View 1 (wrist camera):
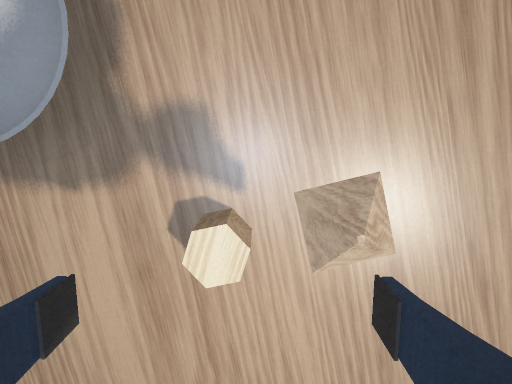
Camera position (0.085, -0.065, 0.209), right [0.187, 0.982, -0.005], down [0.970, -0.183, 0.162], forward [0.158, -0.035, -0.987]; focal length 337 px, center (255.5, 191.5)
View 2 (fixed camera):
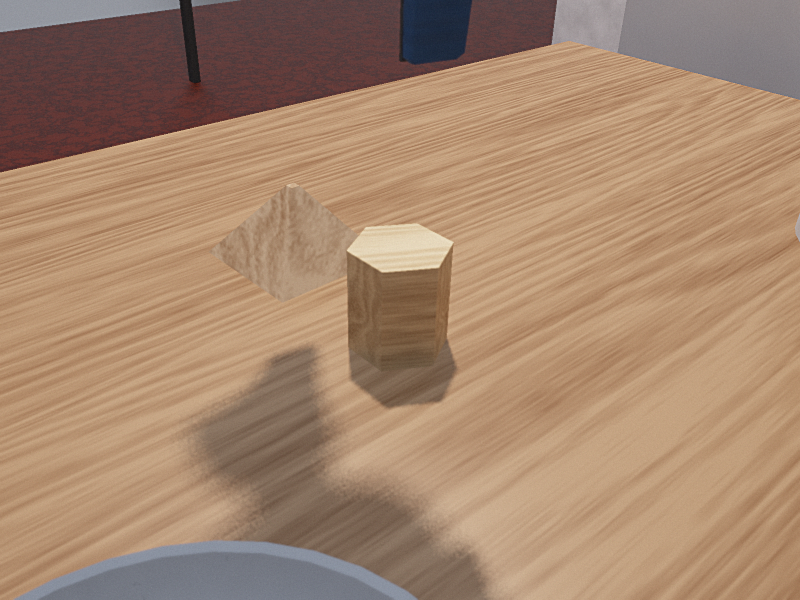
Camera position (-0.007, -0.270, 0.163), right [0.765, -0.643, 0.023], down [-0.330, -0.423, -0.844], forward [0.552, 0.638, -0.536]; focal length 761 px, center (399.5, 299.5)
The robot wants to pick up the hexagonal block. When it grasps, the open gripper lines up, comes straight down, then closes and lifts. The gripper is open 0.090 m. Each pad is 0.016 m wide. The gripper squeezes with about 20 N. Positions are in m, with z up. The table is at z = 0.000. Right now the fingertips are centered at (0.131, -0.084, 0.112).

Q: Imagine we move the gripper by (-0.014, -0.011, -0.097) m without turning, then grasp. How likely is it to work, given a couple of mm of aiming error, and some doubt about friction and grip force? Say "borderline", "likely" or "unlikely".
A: unlikely

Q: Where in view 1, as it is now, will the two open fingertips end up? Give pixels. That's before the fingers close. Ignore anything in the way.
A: (140, 200) and (295, 200)

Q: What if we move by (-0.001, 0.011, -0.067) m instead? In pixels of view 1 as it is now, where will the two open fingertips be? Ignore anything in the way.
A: (169, 230) and (350, 230)

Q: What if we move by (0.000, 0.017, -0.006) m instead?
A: (139, 280) and (420, 280)

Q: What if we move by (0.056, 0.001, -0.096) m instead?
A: (185, 308) and (333, 309)
